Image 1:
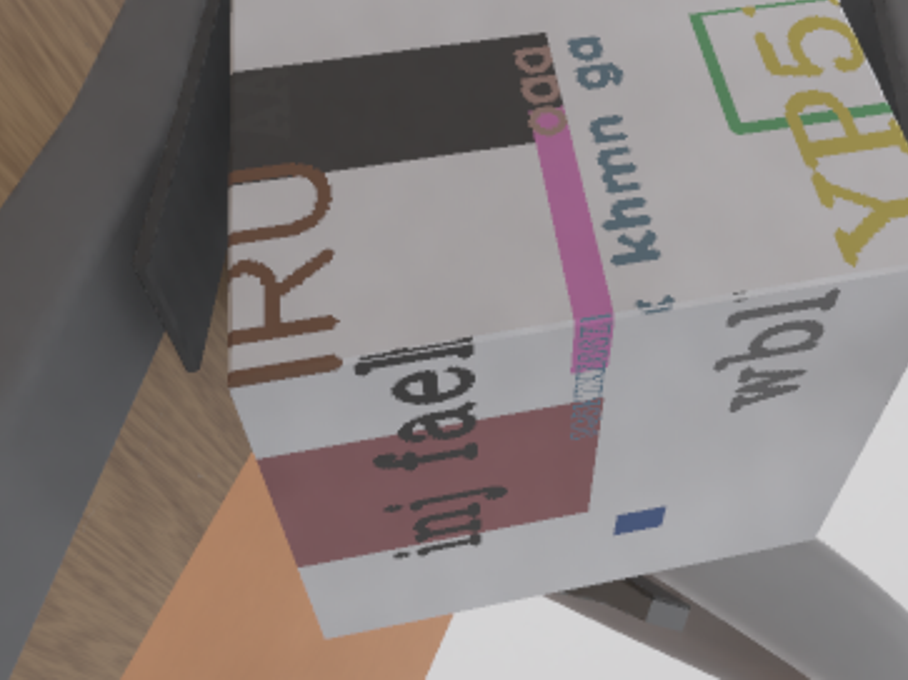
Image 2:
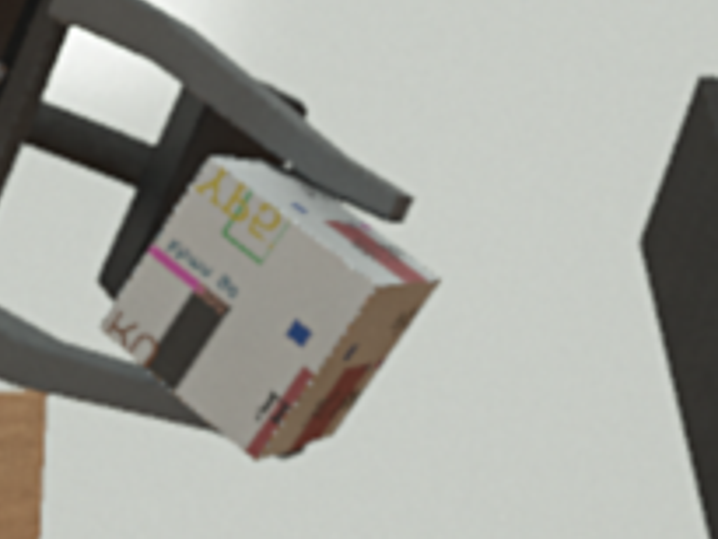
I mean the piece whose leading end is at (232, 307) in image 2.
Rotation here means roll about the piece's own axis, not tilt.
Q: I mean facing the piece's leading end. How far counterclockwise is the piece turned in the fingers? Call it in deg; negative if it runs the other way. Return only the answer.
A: -11

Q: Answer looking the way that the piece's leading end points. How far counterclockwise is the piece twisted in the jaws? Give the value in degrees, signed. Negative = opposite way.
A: 11

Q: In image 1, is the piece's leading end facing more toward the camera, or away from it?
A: Away
